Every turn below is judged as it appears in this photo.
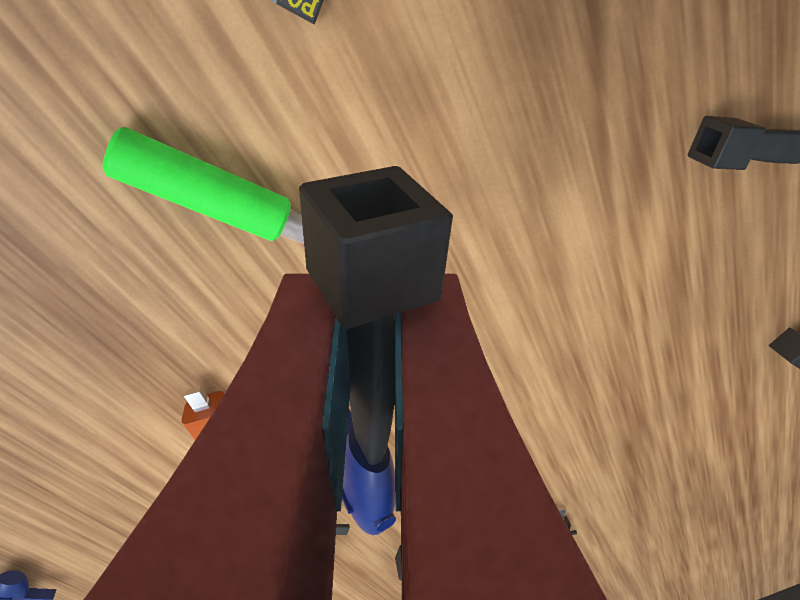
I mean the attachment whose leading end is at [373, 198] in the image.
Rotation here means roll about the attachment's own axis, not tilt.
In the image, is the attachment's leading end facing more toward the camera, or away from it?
Toward

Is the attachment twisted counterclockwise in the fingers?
Yes
